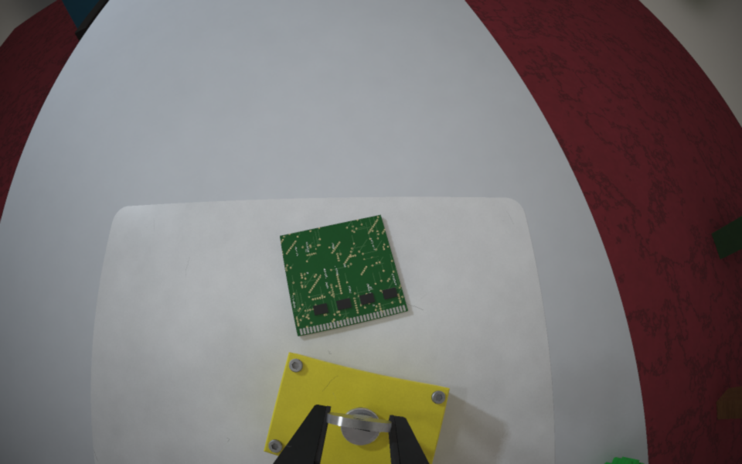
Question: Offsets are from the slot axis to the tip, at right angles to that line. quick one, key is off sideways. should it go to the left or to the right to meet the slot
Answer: to the left
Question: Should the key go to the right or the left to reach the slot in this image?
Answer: The left
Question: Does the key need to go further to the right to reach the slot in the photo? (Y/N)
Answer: N
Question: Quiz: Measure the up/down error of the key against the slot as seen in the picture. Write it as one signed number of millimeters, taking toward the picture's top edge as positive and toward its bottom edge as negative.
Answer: +5.6 mm
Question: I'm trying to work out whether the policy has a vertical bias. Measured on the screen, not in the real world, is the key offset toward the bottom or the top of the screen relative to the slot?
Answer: Top
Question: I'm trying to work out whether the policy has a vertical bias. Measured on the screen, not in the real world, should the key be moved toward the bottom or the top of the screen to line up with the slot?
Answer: Bottom
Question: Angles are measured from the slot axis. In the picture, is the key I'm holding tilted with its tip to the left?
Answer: No
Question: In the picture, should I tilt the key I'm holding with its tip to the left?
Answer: Yes
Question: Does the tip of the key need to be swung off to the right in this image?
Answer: No.
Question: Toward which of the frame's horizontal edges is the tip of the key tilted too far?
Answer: Toward the bottom edge
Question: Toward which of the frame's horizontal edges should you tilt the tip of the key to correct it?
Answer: Toward the top edge
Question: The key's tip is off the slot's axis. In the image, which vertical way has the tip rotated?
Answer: Down
